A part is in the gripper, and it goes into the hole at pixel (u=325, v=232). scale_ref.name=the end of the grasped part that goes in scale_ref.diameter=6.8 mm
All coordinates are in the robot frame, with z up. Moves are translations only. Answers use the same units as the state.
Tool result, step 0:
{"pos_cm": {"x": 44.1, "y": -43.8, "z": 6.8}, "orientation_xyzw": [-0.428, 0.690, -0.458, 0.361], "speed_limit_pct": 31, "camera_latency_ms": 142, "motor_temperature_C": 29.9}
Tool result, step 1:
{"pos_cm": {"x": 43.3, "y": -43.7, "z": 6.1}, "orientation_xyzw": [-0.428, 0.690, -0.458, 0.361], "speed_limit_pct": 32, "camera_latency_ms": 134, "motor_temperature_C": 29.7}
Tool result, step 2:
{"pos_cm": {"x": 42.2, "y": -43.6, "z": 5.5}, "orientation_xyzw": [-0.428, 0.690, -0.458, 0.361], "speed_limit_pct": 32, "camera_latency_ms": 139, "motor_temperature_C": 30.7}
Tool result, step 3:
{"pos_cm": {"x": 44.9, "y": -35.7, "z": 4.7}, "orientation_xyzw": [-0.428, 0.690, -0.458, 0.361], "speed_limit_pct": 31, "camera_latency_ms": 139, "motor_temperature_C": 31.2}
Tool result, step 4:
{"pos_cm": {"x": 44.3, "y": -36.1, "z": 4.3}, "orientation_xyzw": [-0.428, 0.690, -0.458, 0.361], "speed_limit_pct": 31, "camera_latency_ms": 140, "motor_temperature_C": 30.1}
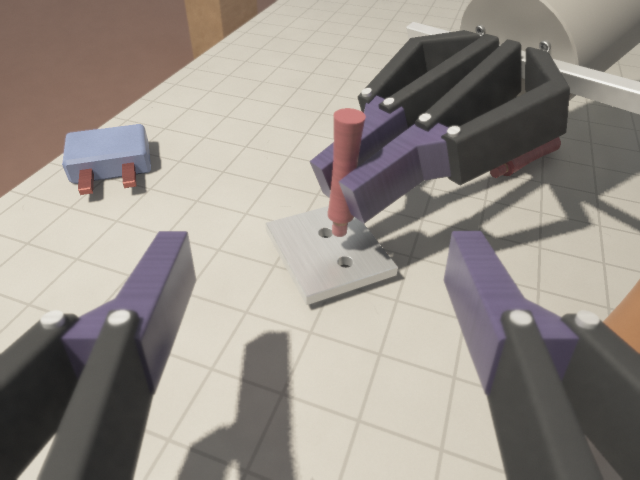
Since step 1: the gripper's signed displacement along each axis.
{"x": 1.0, "y": 7.6, "z": -1.8}
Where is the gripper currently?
{"x": 44.3, "y": -36.1, "z": 4.3}
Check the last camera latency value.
140 ms
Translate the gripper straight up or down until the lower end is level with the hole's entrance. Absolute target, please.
{"x": 44.3, "y": -36.1, "z": 3.3}
